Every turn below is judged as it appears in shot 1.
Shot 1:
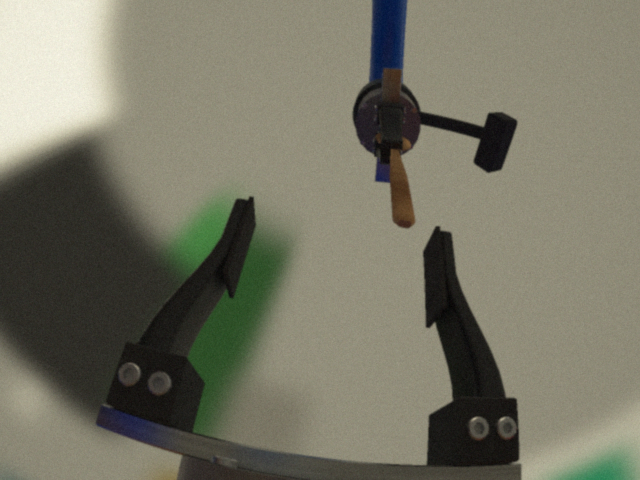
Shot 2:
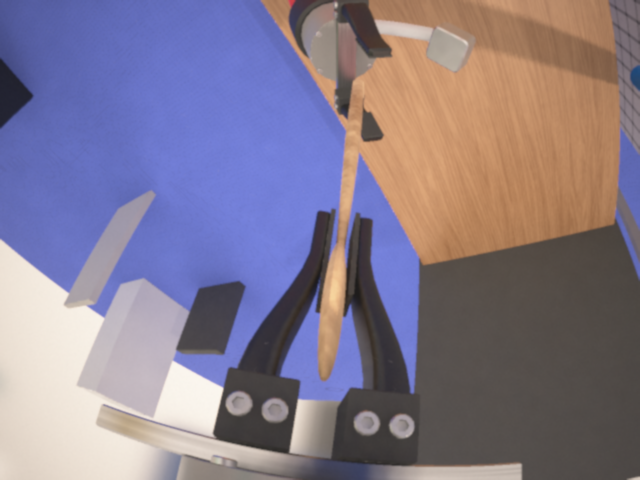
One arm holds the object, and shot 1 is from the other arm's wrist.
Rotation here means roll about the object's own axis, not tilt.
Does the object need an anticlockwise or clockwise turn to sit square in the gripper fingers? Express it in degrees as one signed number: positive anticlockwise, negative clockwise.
8

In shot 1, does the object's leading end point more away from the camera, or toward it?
Toward

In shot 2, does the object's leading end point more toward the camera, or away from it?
Away
